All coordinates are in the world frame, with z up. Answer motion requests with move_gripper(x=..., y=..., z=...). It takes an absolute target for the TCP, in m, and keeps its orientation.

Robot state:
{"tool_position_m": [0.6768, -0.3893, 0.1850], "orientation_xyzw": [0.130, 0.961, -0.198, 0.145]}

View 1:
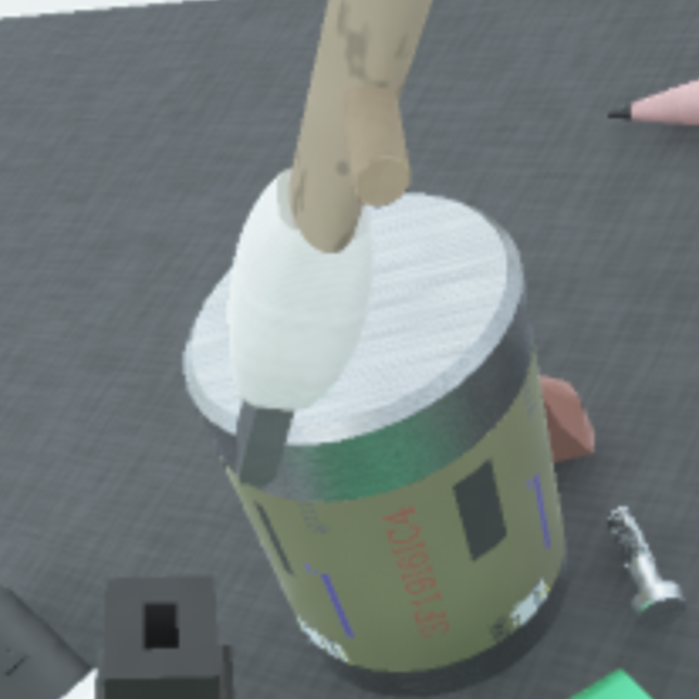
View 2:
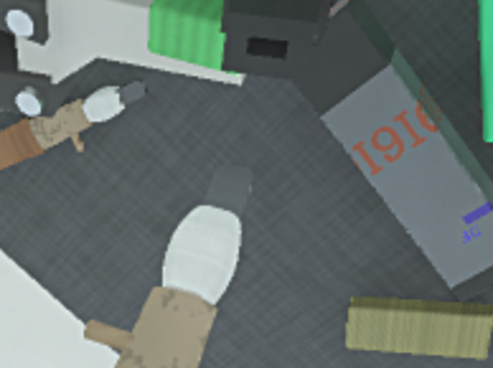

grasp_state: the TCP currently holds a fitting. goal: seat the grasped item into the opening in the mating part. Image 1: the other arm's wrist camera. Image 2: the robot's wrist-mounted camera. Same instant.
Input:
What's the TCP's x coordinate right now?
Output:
0.6768 m
